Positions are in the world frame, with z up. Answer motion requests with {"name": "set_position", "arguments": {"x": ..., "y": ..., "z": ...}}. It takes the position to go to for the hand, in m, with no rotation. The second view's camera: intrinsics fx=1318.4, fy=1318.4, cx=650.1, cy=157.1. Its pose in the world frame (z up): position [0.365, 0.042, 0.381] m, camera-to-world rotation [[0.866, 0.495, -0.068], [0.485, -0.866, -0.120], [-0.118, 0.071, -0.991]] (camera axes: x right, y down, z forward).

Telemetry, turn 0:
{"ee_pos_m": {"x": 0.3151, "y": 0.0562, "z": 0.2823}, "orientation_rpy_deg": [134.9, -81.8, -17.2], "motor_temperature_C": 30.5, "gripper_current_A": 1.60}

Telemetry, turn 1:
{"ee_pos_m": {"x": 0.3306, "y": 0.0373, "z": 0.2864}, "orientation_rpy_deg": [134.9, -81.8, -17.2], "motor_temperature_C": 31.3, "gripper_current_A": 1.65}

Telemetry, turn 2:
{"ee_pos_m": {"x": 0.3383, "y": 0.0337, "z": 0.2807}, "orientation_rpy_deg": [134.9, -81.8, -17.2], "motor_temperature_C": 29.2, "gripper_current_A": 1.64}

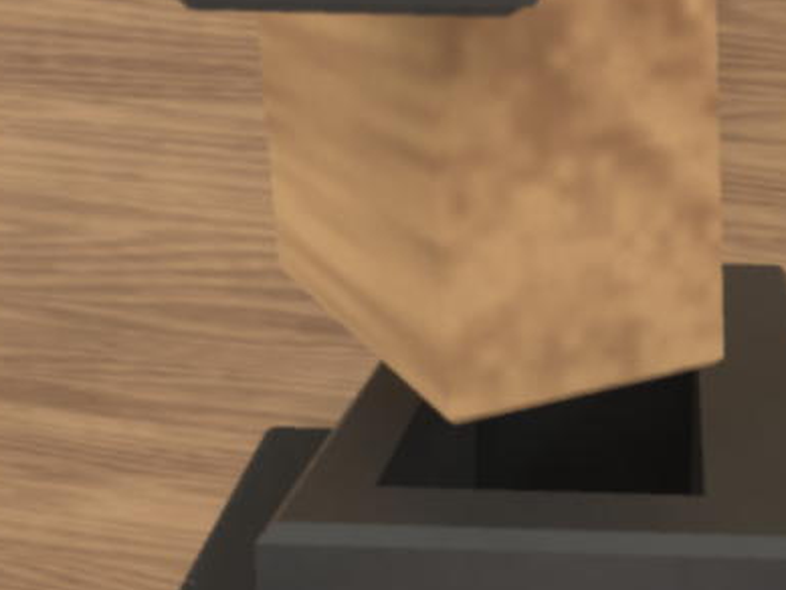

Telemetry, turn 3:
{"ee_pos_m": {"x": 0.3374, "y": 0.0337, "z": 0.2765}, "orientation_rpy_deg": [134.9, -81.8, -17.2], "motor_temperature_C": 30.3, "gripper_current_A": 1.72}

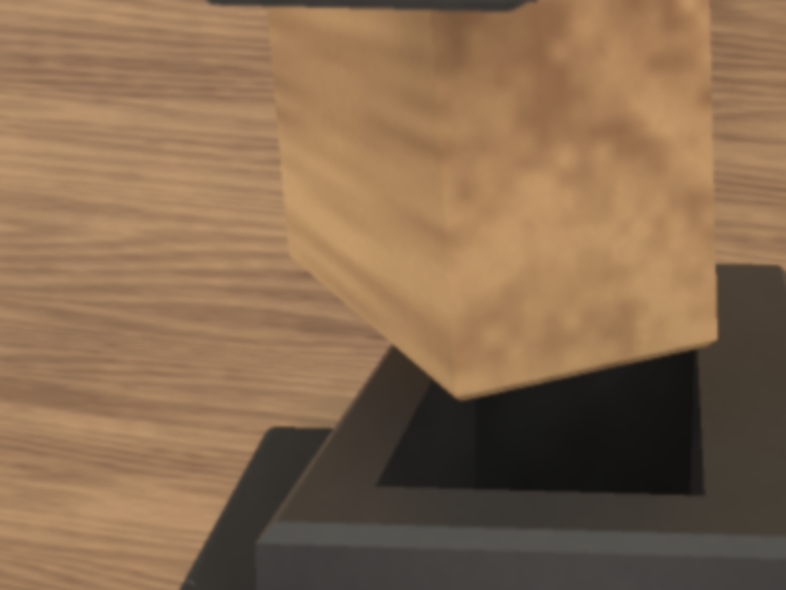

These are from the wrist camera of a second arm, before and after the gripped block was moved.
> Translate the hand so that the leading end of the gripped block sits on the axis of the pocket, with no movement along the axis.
{"name": "set_position", "arguments": {"x": 0.3444, "y": 0.0373, "z": 0.2768}}
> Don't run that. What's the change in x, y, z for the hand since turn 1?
{"x": 0.0068, "y": -0.0036, "z": -0.0099}
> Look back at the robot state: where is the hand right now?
{"x": 0.3374, "y": 0.0337, "z": 0.2765}
